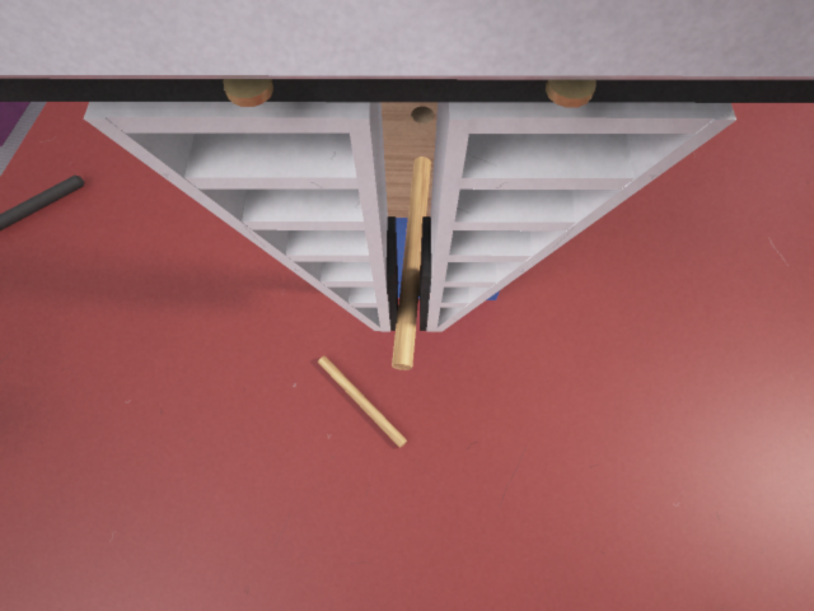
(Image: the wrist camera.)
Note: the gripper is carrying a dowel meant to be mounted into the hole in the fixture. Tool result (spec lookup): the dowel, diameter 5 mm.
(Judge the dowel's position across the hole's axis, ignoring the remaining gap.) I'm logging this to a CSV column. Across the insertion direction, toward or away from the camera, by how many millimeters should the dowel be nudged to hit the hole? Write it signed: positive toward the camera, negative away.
10.9
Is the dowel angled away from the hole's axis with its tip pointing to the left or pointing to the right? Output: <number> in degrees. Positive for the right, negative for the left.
3
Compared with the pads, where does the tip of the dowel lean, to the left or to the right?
right
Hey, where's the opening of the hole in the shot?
[422, 115]
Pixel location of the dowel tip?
[422, 162]
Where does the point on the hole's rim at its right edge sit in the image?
[434, 115]
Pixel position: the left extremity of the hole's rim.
[410, 115]
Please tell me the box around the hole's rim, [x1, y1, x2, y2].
[410, 106, 434, 123]
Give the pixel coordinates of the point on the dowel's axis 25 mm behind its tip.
[415, 235]
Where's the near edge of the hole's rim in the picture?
[422, 106]
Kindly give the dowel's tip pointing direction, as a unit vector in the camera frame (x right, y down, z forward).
[0.09, -0.91, 0.40]
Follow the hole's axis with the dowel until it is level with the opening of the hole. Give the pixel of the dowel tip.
[422, 142]
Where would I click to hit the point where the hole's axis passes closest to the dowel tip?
[421, 135]
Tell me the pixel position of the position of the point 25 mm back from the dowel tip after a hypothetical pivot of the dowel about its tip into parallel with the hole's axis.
[420, 236]
